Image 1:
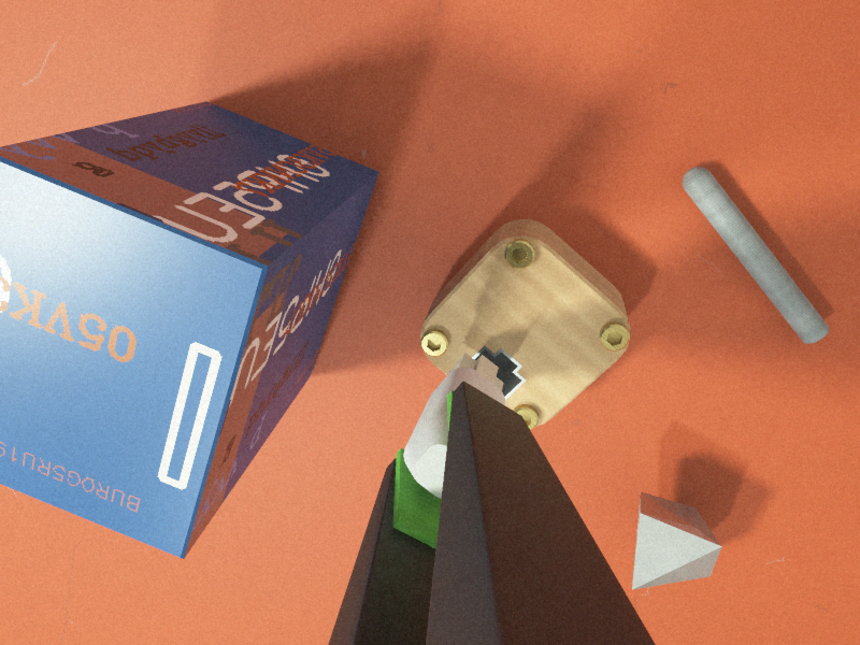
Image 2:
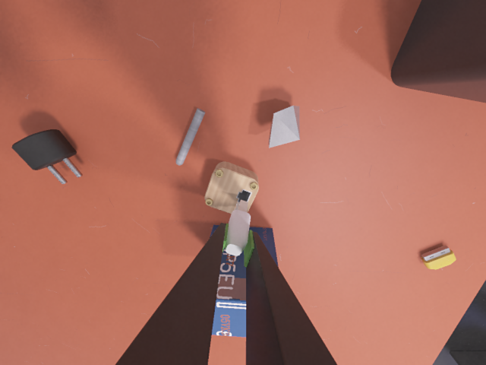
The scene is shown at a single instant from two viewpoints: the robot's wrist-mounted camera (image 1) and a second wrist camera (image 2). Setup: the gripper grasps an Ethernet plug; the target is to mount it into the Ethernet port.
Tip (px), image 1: (476, 377)
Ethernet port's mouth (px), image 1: (493, 374)
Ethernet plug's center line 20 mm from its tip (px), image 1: (463, 411)
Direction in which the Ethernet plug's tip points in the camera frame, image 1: [0.19, -0.30, 0.94]
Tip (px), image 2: (242, 205)
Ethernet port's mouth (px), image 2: (244, 197)
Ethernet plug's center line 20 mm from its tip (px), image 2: (239, 221)
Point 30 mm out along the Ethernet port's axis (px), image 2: (242, 218)
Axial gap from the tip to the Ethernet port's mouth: 7.5 mm
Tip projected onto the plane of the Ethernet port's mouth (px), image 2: (242, 201)
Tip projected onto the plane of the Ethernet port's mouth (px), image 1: (479, 363)

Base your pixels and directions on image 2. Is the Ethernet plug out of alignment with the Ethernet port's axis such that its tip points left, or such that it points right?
Right

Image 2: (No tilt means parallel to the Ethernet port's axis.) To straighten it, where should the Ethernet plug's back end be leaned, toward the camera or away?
It should be leaned toward the camera.

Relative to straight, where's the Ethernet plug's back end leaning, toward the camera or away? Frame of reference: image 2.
It's leaning away from the camera.

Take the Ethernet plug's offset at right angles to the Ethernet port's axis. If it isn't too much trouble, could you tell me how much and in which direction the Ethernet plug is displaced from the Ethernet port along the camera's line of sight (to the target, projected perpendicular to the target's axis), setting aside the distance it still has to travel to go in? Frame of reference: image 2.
4.5 mm away from the camera

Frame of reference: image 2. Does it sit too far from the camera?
Yes.

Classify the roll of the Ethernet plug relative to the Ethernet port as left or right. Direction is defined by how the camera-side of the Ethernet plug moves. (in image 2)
Left

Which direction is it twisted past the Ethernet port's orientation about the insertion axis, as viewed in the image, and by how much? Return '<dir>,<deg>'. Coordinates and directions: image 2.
counterclockwise,4

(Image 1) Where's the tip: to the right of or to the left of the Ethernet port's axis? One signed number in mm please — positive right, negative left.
-4.1
